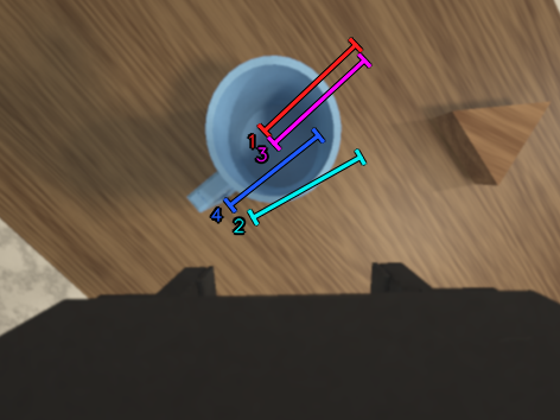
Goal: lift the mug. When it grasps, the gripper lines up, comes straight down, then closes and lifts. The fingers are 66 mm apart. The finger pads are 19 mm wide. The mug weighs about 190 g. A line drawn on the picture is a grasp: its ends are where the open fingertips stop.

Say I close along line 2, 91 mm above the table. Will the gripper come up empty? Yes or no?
Yes
